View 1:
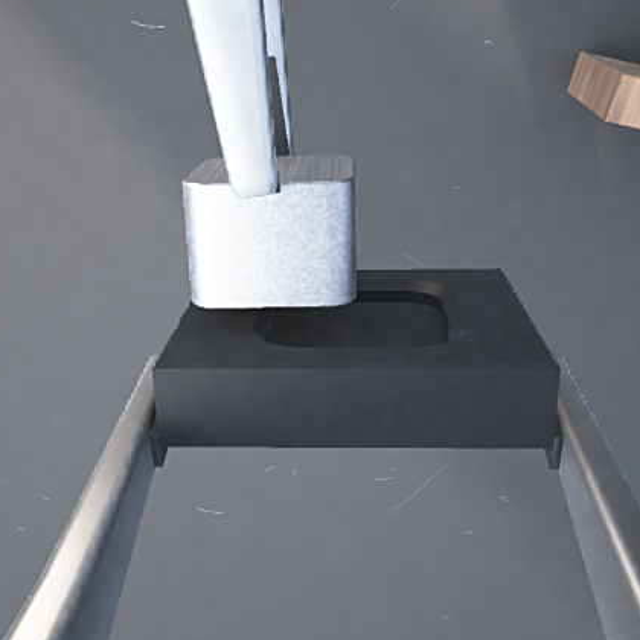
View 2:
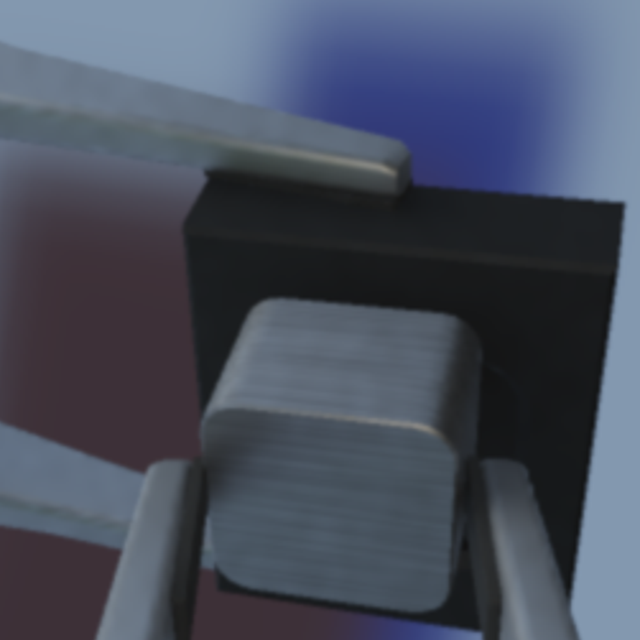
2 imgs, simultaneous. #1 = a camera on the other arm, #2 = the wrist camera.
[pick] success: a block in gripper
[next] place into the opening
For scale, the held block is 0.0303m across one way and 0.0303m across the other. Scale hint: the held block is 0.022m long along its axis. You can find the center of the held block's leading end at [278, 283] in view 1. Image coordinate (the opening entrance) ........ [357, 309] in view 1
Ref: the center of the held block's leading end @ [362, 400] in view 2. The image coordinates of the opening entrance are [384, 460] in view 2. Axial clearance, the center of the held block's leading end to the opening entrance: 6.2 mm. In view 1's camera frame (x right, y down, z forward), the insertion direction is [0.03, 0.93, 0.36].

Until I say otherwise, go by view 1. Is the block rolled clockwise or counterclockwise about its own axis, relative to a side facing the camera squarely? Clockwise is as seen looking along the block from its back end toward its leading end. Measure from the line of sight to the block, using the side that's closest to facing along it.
Clockwise
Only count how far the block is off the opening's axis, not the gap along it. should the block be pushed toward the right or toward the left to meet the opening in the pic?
toward the right
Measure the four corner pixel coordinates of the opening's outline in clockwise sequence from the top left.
[276, 283], [439, 281], [458, 342], [259, 343]
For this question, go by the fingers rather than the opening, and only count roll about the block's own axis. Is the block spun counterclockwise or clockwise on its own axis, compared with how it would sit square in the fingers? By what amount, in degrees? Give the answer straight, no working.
1° counterclockwise
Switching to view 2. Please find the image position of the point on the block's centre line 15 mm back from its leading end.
[339, 474]
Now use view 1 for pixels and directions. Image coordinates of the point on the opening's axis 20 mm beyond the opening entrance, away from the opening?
[357, 210]
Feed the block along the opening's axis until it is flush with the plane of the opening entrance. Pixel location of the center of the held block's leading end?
[279, 313]
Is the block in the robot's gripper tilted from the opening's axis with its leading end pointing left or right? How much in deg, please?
0°
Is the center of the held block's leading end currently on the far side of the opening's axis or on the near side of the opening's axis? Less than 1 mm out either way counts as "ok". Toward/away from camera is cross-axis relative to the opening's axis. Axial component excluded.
Near side
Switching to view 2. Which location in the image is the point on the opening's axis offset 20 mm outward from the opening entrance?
[356, 559]
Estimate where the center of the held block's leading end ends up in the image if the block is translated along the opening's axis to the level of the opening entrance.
[371, 371]
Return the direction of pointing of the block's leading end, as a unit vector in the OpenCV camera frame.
[0.25, -0.62, 0.74]
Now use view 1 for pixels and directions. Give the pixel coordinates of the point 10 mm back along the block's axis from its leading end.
[275, 232]
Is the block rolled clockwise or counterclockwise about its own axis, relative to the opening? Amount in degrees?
0°
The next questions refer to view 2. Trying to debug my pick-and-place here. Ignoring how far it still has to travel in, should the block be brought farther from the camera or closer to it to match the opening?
Farther
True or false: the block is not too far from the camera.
True
